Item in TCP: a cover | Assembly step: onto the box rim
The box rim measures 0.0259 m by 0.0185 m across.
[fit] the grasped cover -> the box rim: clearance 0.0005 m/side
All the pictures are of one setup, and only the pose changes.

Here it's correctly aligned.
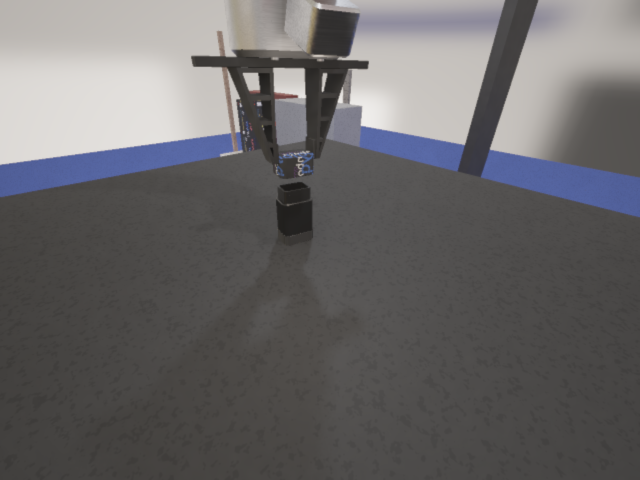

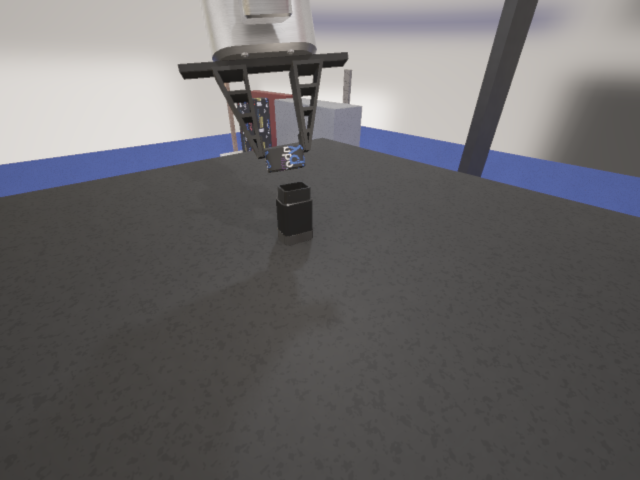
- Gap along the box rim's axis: 17 mm

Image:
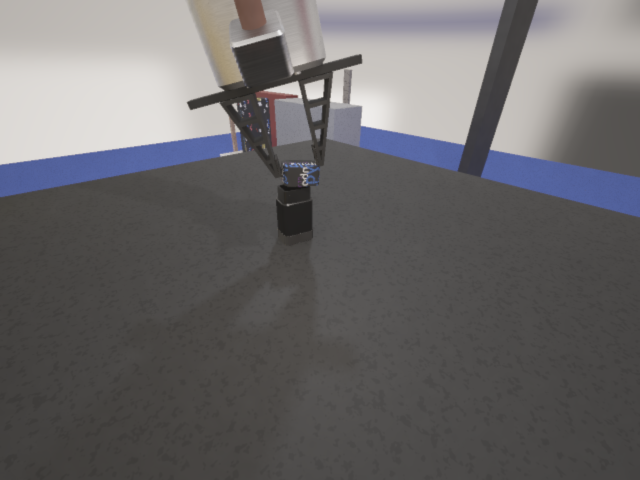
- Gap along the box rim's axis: 3 mm

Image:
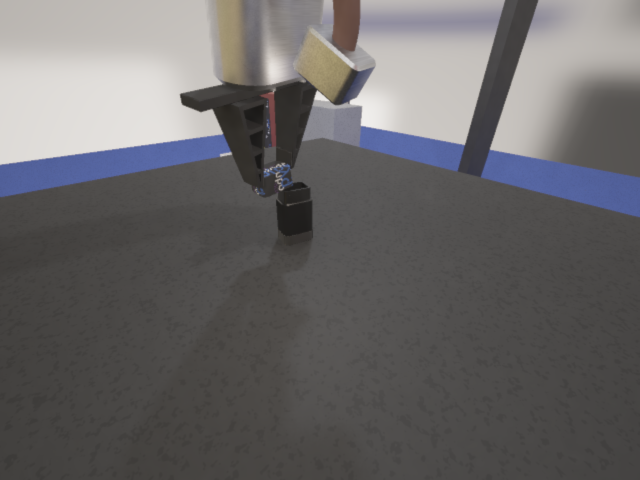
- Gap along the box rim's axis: 3 mm
